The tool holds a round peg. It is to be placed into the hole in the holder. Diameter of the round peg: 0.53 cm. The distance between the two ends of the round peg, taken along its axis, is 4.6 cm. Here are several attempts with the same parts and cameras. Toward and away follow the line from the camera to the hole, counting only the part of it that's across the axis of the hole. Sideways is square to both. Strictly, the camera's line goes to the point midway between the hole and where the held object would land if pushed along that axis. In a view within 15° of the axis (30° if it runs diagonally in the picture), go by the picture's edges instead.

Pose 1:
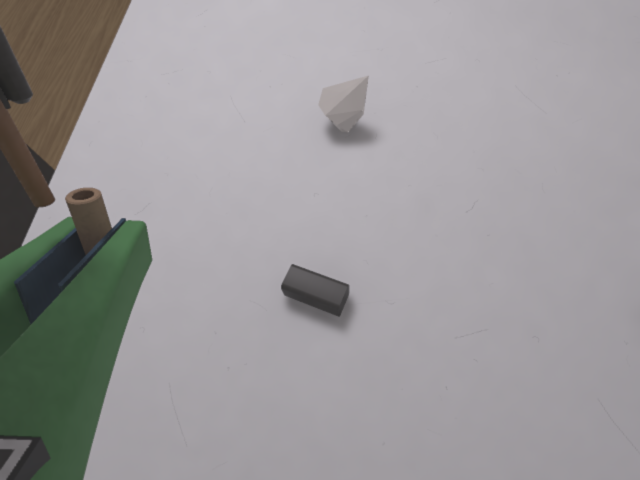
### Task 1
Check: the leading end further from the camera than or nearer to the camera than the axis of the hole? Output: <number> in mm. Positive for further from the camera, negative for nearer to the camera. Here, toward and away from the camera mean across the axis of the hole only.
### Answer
-0.4
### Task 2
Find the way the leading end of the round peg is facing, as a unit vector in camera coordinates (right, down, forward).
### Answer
[-0.02, 0.74, 0.68]
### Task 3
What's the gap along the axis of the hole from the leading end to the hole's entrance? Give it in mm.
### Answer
0.6 mm

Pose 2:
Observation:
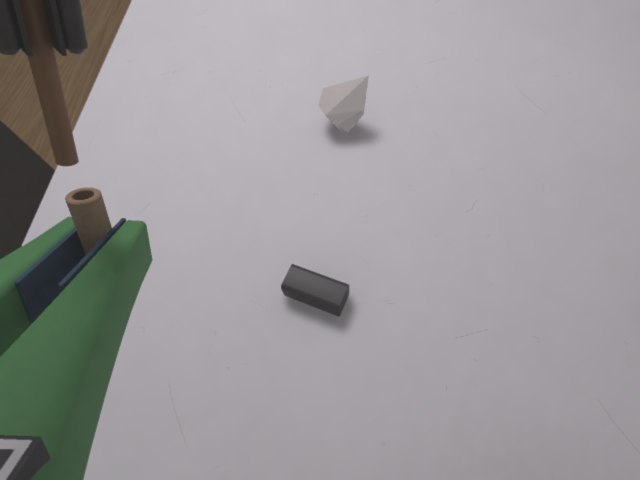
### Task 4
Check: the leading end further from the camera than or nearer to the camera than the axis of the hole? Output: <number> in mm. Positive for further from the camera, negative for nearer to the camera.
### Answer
-2.9
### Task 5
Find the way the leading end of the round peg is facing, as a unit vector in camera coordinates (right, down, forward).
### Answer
[-0.17, 0.78, 0.60]
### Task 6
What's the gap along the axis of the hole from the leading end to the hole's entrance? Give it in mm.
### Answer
11.9 mm

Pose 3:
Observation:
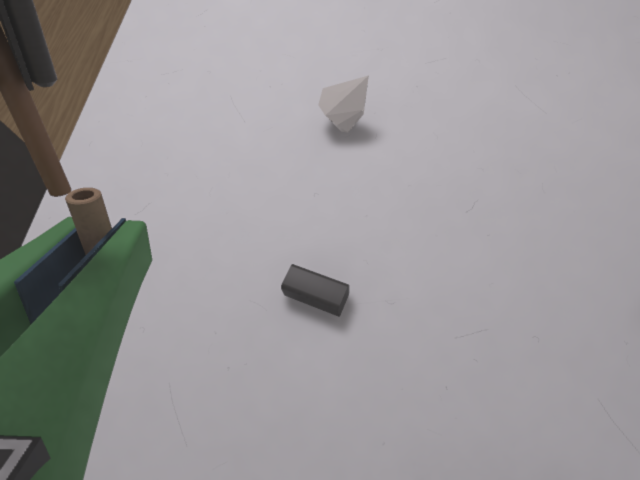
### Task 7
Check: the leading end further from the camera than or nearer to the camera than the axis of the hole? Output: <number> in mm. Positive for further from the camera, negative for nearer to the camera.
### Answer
-5.1
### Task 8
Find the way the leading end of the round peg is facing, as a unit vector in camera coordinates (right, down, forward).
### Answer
[-0.02, 0.78, 0.62]
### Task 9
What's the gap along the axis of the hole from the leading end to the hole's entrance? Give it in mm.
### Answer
4.9 mm

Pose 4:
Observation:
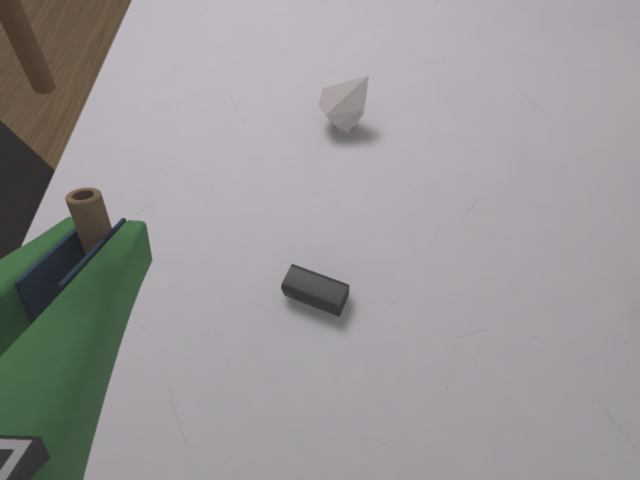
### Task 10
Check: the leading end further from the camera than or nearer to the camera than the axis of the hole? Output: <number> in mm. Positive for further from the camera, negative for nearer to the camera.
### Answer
+5.9
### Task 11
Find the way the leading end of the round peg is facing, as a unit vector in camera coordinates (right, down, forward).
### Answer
[-0.20, 0.53, 0.83]
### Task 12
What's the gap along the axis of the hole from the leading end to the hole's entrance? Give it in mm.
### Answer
28.7 mm

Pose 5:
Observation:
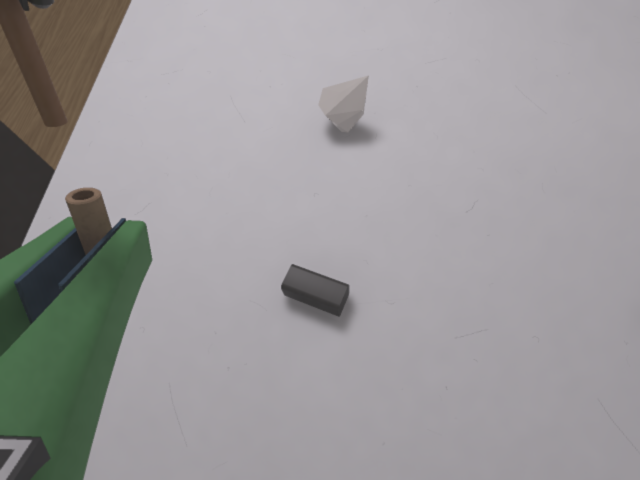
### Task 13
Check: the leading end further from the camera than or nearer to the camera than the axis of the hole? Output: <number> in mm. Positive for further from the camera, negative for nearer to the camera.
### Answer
+1.1
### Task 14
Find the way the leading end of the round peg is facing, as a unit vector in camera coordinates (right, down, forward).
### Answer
[-0.05, 0.75, 0.66]
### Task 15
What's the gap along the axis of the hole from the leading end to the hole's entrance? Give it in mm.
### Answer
21.0 mm

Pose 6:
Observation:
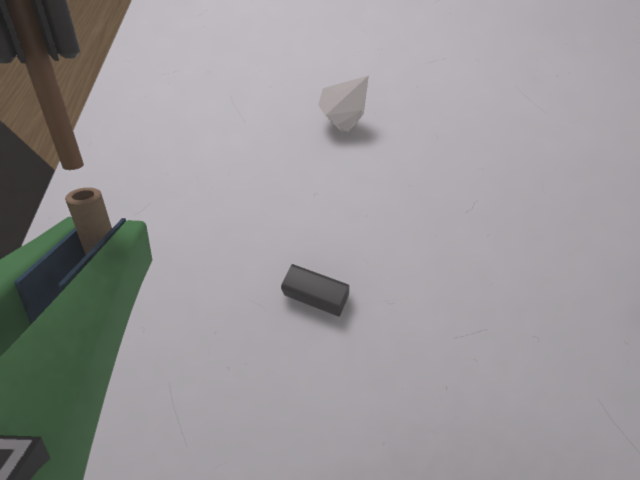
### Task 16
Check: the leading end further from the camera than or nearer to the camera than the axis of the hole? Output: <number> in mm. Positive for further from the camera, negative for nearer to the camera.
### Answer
0.0
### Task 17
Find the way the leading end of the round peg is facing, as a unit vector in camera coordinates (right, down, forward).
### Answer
[-0.07, 0.80, 0.60]
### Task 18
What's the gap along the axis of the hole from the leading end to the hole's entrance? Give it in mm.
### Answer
9.2 mm

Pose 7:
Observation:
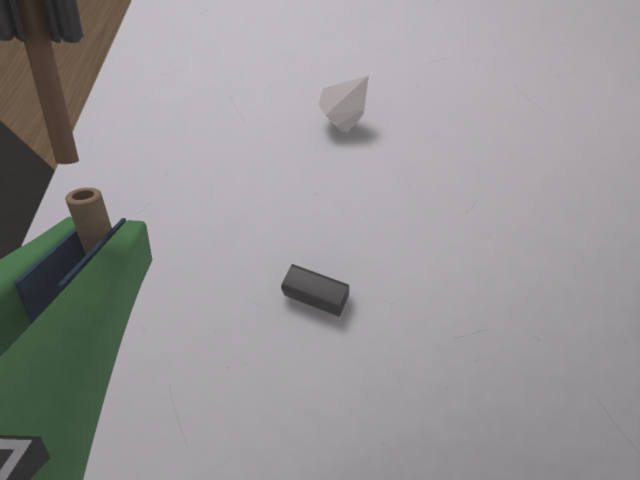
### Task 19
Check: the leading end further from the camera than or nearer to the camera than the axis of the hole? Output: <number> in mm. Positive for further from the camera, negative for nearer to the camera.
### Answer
-5.4
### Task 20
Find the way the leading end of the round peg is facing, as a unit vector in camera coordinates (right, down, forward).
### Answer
[-0.06, 0.88, 0.47]
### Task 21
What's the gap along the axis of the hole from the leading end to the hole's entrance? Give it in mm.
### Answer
13.1 mm

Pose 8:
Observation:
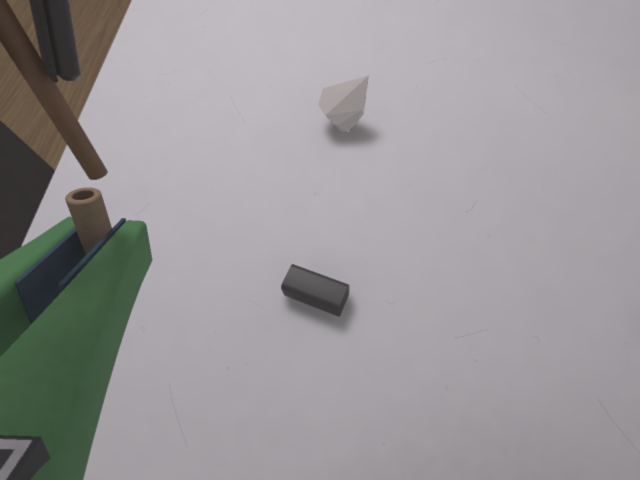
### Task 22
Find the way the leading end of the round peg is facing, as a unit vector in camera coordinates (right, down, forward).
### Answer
[0.09, 0.69, 0.72]
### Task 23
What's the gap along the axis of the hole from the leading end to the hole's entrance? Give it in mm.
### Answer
6.7 mm
